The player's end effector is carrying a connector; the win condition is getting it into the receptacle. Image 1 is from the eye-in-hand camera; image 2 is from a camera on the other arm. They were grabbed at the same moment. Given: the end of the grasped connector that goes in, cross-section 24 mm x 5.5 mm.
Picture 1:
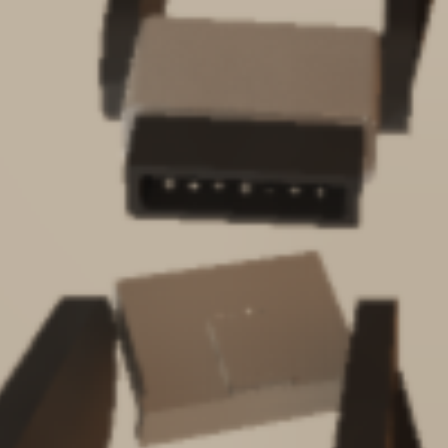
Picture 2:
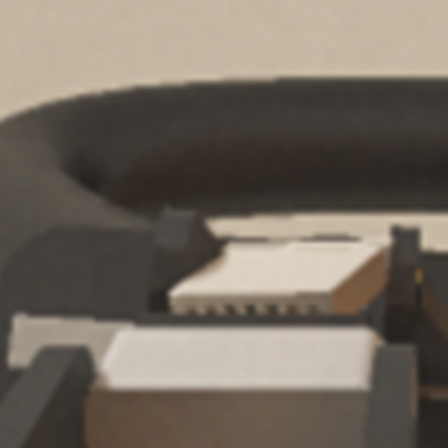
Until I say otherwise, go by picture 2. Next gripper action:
Swing the connector's back end 20 degrees left and 7 degrees farther from the camera, pivoting on its leading end. Turn it 9 degrees counterclockwise, as seen from its back end. Move the connector 2 mm right. Then guide it straight in.
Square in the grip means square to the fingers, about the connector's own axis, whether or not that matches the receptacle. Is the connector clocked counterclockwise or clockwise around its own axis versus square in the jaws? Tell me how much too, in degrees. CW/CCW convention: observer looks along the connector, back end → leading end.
Clockwise, 14 degrees
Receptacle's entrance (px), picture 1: (243, 197)
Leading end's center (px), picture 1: (215, 278)
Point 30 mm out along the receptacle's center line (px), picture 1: (215, 415)
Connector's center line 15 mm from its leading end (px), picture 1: (251, 386)
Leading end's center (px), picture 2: (251, 311)
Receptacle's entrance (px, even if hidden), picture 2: (256, 350)
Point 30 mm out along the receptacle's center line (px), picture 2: (281, 262)
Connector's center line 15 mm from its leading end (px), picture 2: (303, 270)
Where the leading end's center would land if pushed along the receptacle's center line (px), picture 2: (239, 349)
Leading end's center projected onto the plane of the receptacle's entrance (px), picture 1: (226, 197)
